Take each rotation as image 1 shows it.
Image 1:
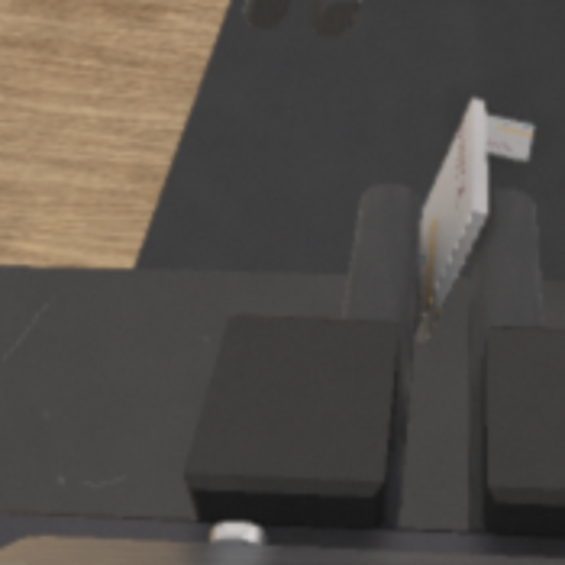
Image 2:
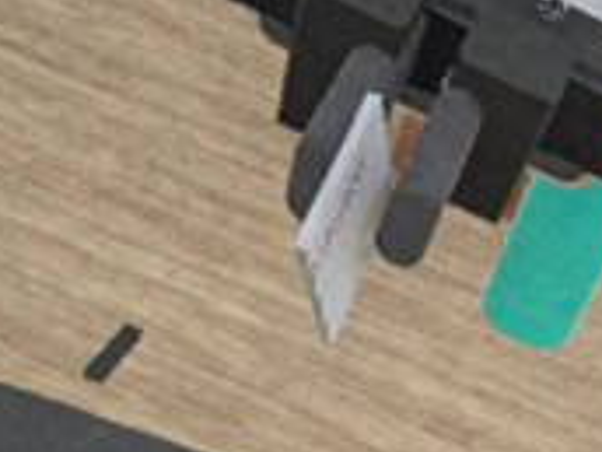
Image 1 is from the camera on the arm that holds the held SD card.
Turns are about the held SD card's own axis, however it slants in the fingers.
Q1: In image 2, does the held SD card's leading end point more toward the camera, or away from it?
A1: Toward
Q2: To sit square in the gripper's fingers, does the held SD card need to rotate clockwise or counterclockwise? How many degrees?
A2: 19° counterclockwise
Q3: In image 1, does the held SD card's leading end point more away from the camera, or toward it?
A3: Away
